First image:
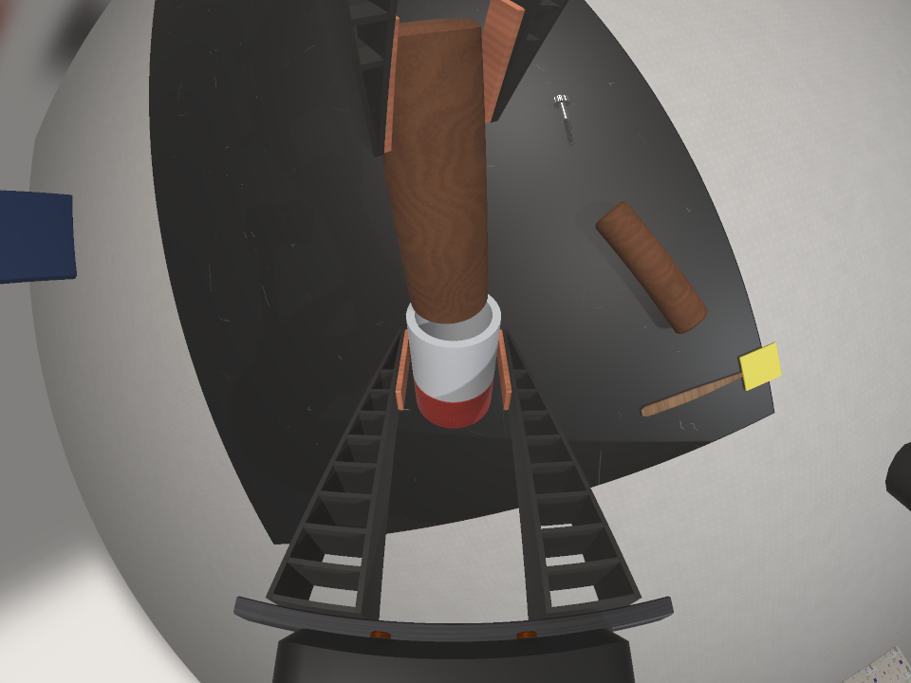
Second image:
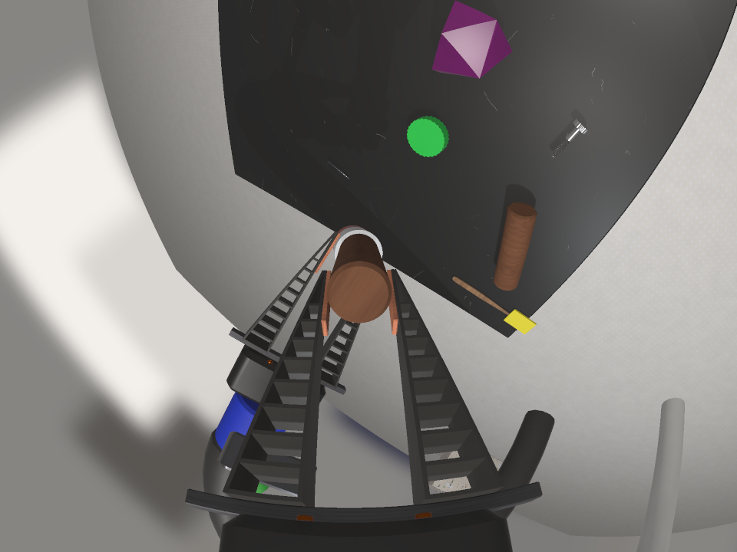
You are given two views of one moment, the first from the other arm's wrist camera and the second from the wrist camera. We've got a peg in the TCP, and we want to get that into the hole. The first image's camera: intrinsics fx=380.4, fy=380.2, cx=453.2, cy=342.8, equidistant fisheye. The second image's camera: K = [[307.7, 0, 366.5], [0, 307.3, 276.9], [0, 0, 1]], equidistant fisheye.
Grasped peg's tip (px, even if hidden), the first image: (449, 298)
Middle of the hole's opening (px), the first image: (453, 313)
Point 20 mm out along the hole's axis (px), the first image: (453, 274)
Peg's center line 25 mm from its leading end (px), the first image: (444, 250)
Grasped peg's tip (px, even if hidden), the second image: (358, 252)
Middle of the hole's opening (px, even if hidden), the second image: (358, 253)
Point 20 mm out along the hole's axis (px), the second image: (361, 257)
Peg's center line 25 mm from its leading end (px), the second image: (358, 259)
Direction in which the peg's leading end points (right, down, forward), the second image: [-0.03, -0.27, 0.96]
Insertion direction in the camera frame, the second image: [-0.13, -0.23, 0.96]
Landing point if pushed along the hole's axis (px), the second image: (357, 251)
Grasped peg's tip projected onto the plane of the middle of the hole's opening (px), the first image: (449, 311)
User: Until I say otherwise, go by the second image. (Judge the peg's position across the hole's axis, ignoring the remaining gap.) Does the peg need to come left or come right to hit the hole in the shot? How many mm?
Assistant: Right, 0.8 mm
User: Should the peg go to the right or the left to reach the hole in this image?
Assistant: The right
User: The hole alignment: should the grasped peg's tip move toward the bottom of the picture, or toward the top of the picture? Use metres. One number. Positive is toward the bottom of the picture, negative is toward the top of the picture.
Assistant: 0.0020
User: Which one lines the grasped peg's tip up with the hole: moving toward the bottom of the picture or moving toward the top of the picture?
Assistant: Down
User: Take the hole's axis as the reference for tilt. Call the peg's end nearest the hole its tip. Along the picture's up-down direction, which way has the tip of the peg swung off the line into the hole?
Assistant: Upward
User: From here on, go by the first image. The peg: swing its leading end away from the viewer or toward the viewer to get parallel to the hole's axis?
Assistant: Toward
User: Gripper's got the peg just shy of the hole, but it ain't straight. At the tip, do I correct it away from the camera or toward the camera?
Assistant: Toward
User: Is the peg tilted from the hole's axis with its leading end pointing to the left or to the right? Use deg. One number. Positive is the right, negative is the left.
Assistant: 4
